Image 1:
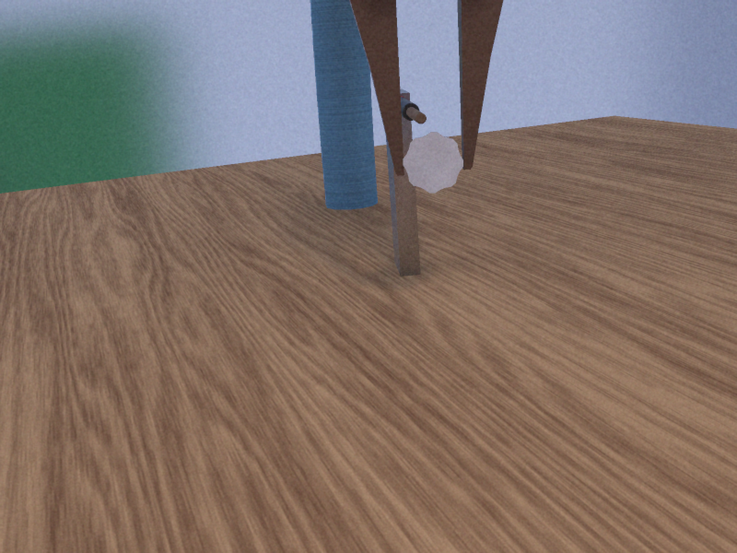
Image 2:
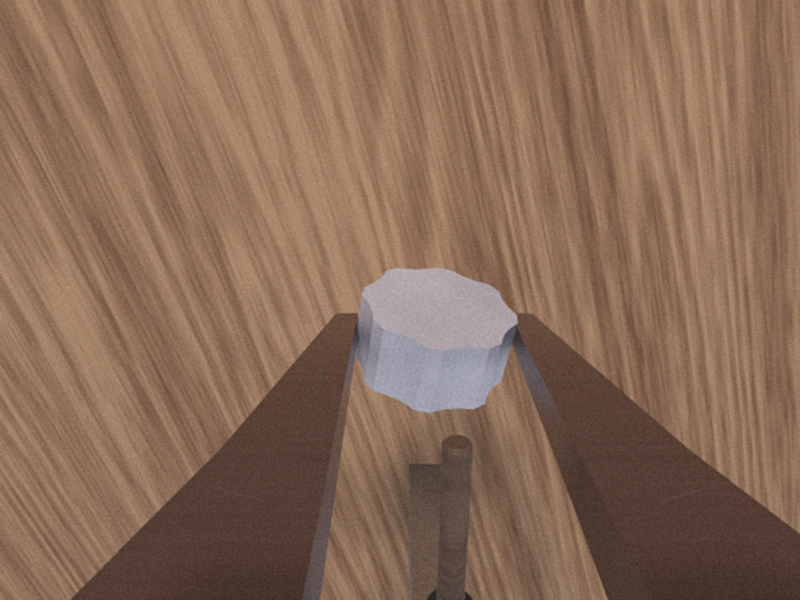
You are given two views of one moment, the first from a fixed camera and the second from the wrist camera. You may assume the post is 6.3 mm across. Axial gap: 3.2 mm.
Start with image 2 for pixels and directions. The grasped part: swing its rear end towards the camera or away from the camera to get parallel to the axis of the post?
Away
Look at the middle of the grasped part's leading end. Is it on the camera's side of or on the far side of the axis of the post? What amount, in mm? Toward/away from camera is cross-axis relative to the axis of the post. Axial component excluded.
24.3 mm to the far side
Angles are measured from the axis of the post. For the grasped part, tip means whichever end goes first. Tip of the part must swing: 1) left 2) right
2
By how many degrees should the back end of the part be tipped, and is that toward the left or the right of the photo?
9°, toward the left.
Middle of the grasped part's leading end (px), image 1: (433, 161)
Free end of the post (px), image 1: (421, 118)
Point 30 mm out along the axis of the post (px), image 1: (429, 124)
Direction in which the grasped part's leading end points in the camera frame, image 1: [0.07, -0.18, 0.98]
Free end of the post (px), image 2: (457, 441)
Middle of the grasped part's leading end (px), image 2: (427, 364)
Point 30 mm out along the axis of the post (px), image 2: (463, 305)
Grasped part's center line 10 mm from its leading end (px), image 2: (435, 328)
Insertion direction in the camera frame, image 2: [0.00, 0.91, 0.42]
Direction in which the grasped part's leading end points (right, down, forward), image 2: [-0.15, 0.85, 0.51]
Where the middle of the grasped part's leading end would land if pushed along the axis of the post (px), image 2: (427, 376)
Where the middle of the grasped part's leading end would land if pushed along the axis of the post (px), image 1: (432, 160)
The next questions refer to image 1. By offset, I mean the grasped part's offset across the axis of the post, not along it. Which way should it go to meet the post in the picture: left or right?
Left
